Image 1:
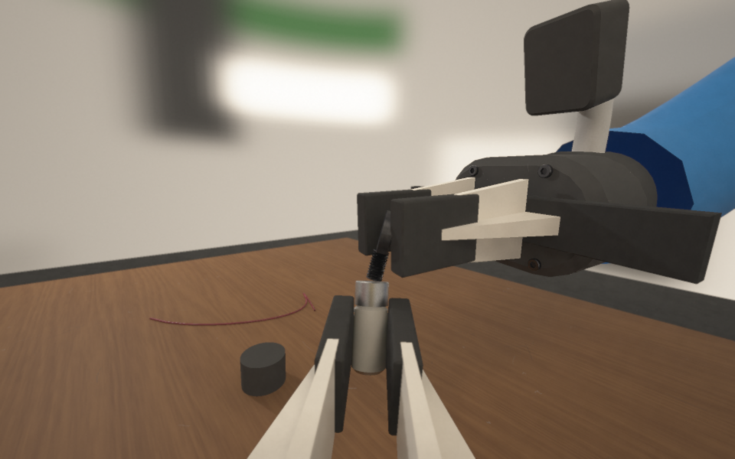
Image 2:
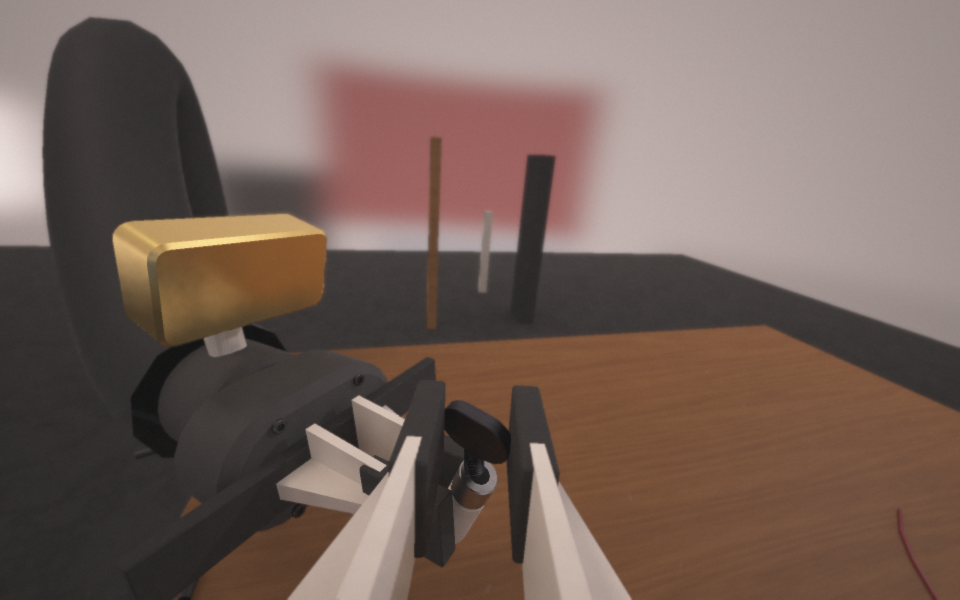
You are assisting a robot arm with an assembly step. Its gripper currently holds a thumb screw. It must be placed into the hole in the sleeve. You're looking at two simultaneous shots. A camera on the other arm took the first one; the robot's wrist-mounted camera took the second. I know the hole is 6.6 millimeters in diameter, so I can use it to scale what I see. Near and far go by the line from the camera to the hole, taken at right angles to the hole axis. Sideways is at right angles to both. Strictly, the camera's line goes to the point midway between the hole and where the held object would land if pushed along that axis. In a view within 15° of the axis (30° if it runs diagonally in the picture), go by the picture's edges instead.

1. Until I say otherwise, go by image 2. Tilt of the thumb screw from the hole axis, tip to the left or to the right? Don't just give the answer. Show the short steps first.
Tip at (473, 468)
20 mm back along its center line: (476, 424)
If it were straight, that would be at (498, 423)
The difference has a component of 18.7 px to the left
At about 3.93 px/mm, that's 18.7 / 3.93 = 4.8 mm
Its rear end leans asin(4.8 / 20) = 14° that way, so its tip points to the right
=> right
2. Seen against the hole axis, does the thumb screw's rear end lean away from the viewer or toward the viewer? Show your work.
Tip at (473, 468)
20 mm back along its center line: (476, 424)
If it were straight, that would be at (498, 423)
The difference has a component of 10.7 px toward the viewer
At about 2.86 px/mm, that's 10.7 / 2.86 = 3.7 mm
Its rear end leans asin(3.7 / 20) = 11° that way, so its tip points away from the viewer
=> toward
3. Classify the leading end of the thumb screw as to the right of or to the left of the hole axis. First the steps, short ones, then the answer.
Tip at (473, 468), hole at (479, 473)
Gap along the axis ≈ 1.0 mm
Pushed straight in, it lands at (472, 470)
Its miss has a component of 7.3 px to the left
Scale that way ≈ 3.56 px/mm
Offset = 7.3 / 3.56 = 2.1 mm
=> left
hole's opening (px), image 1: (372, 281)
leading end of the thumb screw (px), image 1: (373, 278)
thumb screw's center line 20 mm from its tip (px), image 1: (388, 223)
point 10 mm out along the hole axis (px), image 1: (373, 253)
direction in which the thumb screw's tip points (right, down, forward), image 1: [-0.25, 0.96, 0.08]
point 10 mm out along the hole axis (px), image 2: (491, 452)
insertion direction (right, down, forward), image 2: [-0.34, 0.81, 0.48]
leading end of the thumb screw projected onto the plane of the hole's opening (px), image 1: (373, 281)
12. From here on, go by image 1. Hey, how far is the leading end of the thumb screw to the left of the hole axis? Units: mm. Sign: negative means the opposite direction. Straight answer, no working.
-0.6
